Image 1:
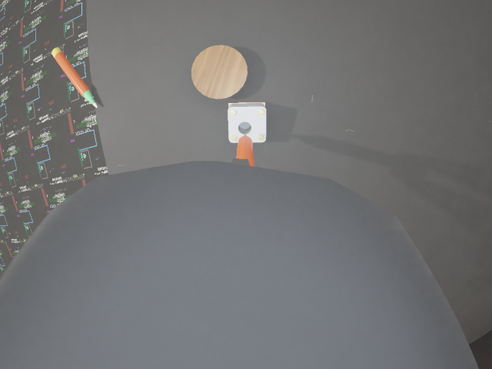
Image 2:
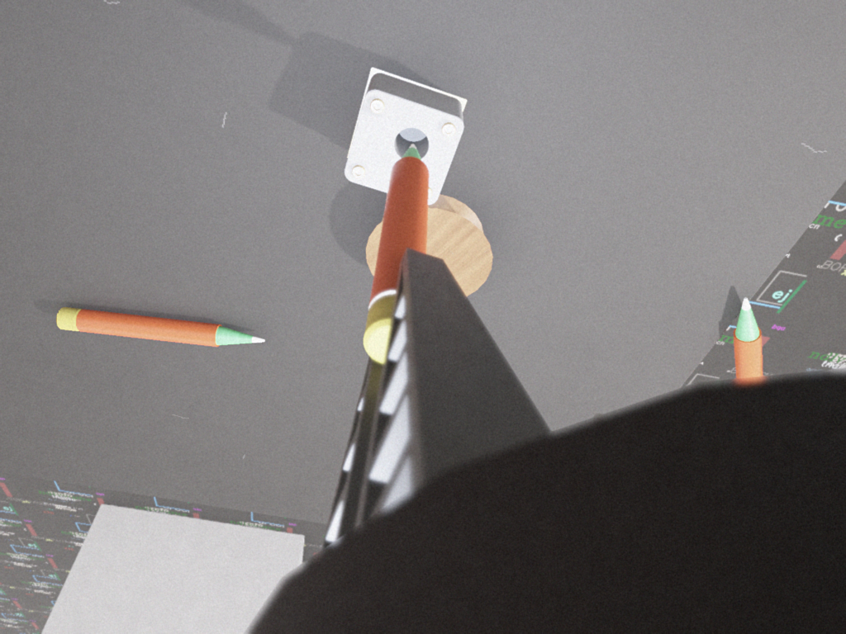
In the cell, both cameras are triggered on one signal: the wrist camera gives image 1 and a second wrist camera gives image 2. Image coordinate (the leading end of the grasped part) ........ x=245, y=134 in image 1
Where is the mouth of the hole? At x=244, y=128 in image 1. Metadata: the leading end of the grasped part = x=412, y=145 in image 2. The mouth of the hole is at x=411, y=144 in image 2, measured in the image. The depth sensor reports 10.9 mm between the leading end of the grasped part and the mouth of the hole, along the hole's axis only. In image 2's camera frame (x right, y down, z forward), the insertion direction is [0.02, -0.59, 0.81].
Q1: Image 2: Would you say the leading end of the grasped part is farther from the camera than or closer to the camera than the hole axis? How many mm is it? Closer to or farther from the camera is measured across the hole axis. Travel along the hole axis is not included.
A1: 4.0 mm closer

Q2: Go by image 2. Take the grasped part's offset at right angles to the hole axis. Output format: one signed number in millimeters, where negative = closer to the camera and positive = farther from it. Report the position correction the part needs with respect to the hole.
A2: 4.0

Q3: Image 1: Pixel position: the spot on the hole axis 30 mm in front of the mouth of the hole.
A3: x=244, y=136

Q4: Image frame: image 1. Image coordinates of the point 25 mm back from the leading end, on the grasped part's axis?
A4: x=245, y=142

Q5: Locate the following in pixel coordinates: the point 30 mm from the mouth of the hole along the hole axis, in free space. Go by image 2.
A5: x=408, y=176

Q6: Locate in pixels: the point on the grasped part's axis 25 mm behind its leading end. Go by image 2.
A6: x=410, y=172

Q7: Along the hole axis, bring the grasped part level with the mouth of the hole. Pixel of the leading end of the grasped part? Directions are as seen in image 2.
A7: x=413, y=135

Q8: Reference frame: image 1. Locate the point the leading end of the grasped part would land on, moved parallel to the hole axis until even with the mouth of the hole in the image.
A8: x=245, y=131
